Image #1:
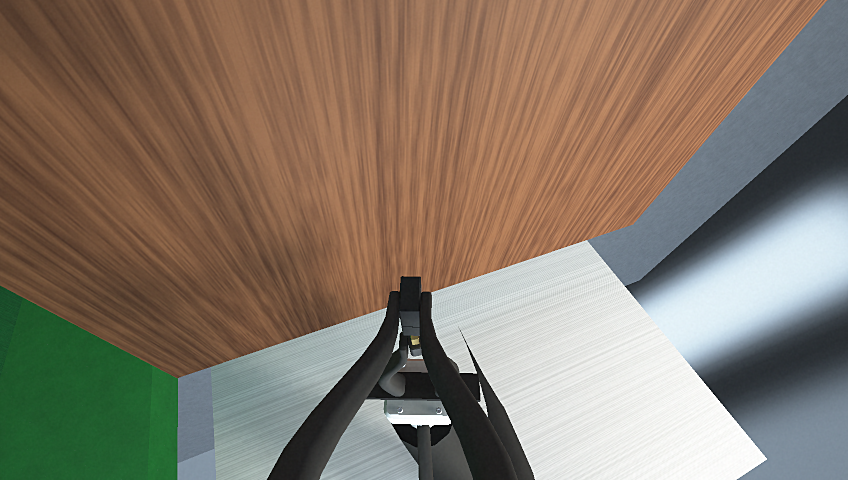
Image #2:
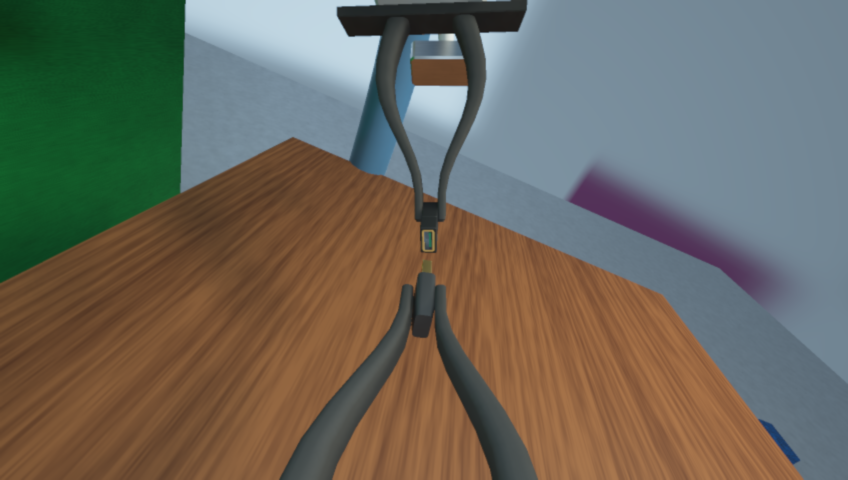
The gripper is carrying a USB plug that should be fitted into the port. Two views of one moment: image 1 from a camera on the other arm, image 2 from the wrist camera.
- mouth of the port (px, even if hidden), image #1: (412, 320)
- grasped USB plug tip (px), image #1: (413, 329)
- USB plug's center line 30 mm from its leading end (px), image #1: (415, 341)
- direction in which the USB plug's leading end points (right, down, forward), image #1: [-0.02, -0.50, -0.87]
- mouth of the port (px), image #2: (428, 240)
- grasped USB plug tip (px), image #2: (425, 268)
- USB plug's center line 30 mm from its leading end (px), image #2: (422, 313)
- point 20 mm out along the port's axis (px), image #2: (426, 261)
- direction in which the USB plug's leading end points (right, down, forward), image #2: [0.04, -0.58, 0.81]
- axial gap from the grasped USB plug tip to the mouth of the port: 22.5 mm
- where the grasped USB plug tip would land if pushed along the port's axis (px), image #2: (427, 244)
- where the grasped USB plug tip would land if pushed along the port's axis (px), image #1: (412, 314)
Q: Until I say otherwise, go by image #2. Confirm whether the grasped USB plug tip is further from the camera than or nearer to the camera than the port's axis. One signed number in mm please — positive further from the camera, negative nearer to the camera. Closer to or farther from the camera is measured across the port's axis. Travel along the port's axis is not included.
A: 2.8
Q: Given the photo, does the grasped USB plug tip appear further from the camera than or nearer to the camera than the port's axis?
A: further
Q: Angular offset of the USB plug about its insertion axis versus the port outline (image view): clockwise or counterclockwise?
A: clockwise
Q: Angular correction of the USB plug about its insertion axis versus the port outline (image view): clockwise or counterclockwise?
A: counterclockwise
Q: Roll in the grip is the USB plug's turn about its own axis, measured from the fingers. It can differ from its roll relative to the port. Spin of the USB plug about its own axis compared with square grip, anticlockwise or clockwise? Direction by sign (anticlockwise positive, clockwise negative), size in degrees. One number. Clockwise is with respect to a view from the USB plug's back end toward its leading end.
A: -10
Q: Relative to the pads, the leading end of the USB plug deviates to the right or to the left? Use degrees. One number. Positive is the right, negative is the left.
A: 0
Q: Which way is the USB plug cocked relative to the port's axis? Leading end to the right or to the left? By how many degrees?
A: left, 1°
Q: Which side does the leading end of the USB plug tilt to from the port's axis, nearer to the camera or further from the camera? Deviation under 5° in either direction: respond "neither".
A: neither
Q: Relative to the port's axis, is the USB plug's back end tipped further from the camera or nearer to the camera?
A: further
